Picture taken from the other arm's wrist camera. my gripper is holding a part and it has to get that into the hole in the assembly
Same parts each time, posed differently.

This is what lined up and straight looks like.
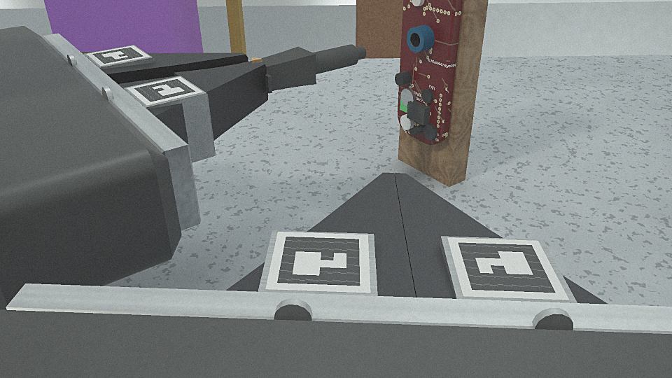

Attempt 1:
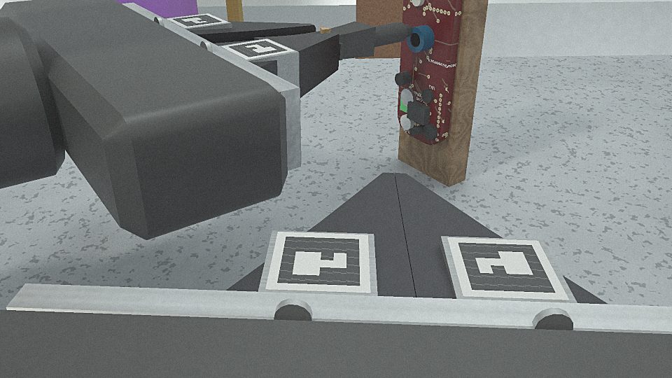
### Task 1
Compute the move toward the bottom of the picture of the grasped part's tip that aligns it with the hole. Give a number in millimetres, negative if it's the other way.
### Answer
4.3
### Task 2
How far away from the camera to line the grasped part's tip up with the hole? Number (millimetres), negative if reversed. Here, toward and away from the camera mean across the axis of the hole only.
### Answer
-2.5
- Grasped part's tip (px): [408, 30]
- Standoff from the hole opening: 0.4 mm

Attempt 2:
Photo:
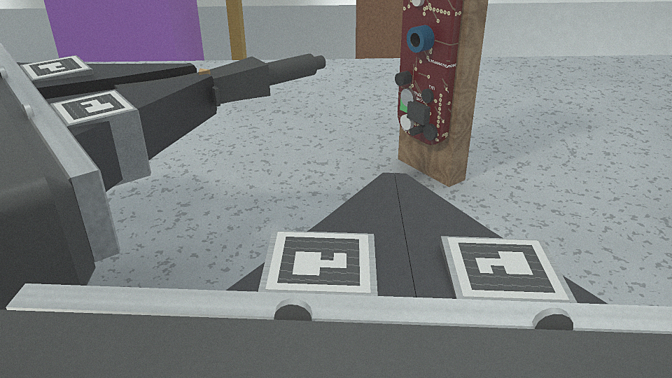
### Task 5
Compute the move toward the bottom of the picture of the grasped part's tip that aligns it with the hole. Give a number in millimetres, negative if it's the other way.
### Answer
0.0
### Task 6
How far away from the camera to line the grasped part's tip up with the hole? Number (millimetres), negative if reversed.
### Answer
0.1
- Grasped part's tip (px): [322, 61]
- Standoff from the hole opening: 44.9 mm
